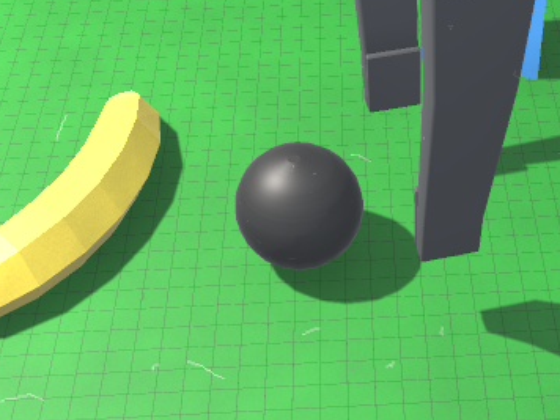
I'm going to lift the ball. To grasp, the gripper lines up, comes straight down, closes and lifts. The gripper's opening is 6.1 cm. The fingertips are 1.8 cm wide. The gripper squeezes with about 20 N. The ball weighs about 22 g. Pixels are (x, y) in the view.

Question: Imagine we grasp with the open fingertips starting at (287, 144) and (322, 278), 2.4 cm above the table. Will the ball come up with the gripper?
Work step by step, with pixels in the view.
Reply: Way in: clear.
The fingers overlap it by 1.7 cm from their tips.
Width at the pads: 3.9 cm
Once gripped, the pads press on it about 10° from head-on.
Weight: about 22 g
Center of mass: (299, 206), 0.1 cm horizontally from the middle of where it's gripped
The pads can hold that.
Answer: Yes
